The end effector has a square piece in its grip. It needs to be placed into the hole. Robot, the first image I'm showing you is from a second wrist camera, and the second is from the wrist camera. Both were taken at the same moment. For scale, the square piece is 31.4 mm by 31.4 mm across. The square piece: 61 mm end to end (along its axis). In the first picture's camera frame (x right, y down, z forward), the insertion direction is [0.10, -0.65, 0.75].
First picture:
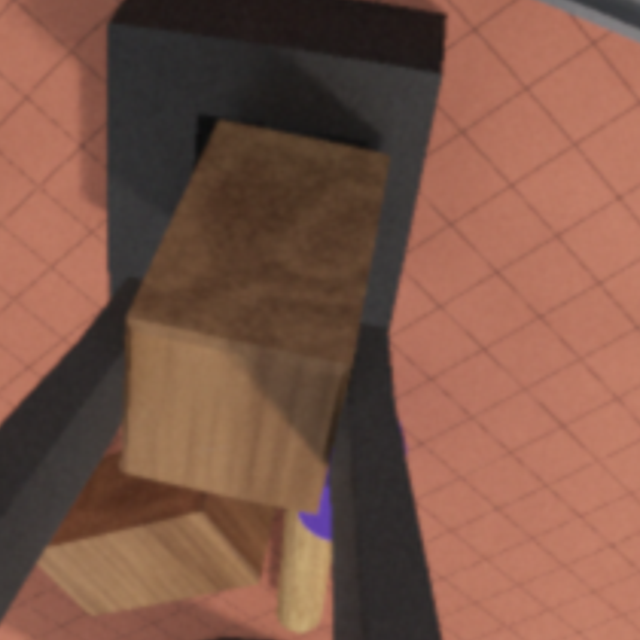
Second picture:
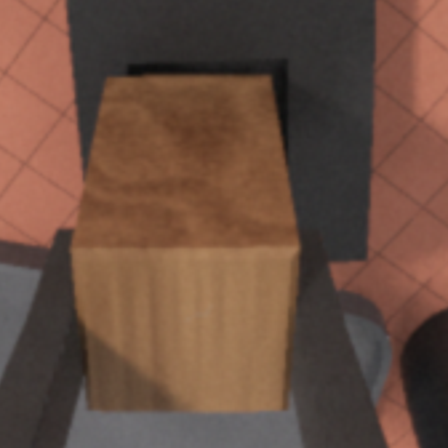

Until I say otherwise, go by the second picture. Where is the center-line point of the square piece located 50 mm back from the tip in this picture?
(187, 297)

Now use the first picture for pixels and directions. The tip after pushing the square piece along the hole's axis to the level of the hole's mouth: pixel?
(295, 197)

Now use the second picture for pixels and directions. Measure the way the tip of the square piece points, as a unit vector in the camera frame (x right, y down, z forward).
[0.02, -0.39, 0.92]

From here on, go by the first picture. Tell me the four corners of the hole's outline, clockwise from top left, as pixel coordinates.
(197, 113), (368, 141), (345, 275), (189, 249)

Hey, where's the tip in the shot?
(293, 205)

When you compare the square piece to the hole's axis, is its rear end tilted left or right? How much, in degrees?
left, 1°

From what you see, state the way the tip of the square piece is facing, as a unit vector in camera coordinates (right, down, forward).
[0.12, -0.61, 0.78]

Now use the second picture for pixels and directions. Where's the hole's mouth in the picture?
(209, 134)

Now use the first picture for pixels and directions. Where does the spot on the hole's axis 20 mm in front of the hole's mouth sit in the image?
(255, 260)

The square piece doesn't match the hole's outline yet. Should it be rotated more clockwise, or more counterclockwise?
It should be rotated more counterclockwise.

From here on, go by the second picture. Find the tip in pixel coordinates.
(189, 145)

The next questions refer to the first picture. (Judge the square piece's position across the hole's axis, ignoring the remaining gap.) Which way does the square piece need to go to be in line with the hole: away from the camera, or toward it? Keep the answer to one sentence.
It needs to go away from the camera.

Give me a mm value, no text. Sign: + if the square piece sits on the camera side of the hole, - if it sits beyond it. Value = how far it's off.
1.4

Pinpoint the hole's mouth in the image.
(274, 197)

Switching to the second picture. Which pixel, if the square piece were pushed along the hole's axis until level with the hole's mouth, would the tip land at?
(189, 139)

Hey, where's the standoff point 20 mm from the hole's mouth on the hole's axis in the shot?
(208, 180)

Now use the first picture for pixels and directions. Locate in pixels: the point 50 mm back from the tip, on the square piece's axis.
(240, 380)

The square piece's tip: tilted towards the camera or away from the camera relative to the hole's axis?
away

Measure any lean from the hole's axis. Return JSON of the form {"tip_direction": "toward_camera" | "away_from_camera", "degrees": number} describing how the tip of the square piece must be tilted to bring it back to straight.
{"tip_direction": "toward_camera", "degrees": 2}

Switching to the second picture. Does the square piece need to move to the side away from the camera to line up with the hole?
No

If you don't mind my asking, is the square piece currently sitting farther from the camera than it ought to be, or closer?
farther
